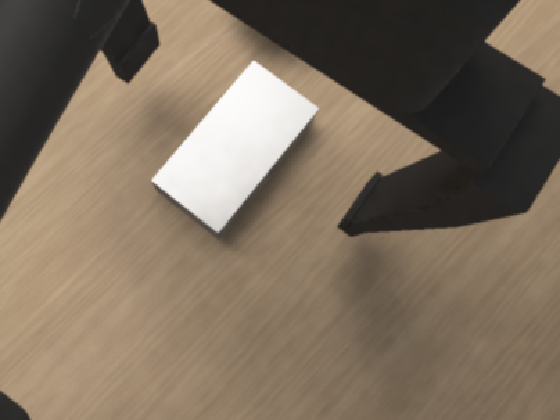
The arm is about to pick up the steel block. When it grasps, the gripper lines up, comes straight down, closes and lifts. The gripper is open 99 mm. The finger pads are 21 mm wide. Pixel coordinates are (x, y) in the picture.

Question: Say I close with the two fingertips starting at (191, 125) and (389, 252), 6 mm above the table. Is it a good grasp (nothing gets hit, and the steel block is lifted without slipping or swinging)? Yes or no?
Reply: Yes
